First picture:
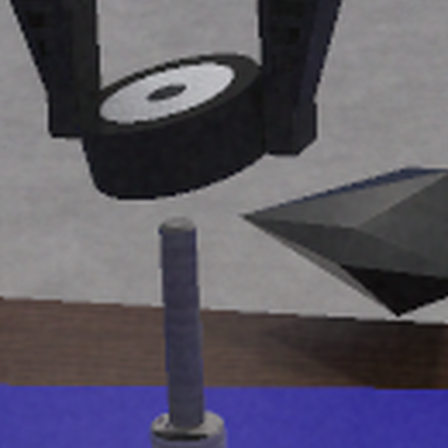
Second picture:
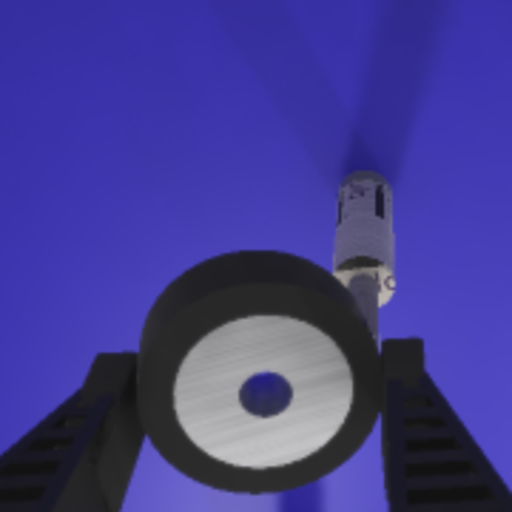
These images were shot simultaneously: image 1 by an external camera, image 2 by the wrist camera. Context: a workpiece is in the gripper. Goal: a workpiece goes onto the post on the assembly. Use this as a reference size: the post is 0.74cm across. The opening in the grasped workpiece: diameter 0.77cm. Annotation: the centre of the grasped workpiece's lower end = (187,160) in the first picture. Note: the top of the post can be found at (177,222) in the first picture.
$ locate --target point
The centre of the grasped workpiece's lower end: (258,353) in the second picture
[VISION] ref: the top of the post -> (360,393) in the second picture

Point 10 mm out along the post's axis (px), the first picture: (174,173)
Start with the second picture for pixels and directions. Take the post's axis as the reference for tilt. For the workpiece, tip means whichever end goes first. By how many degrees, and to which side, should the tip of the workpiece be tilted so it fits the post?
10.2° to the right
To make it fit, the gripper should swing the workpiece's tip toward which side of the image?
Right
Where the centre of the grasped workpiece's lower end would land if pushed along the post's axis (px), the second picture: (271,281)
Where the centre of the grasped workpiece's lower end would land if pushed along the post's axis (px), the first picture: (192,274)
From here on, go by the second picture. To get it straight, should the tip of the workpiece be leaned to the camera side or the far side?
Lean it 8.8° to the camera side.
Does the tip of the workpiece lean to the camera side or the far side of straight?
It leans to the far side, by 8.8°.
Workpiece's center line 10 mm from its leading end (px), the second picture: (263,383)
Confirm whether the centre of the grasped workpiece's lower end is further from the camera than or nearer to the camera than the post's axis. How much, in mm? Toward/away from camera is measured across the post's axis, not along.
23.5 mm nearer
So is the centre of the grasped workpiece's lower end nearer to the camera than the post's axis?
Yes
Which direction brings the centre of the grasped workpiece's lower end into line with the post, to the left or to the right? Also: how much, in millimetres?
18.4 mm right
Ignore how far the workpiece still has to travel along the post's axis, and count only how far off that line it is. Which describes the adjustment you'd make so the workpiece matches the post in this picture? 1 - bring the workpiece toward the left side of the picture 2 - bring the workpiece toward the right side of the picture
2
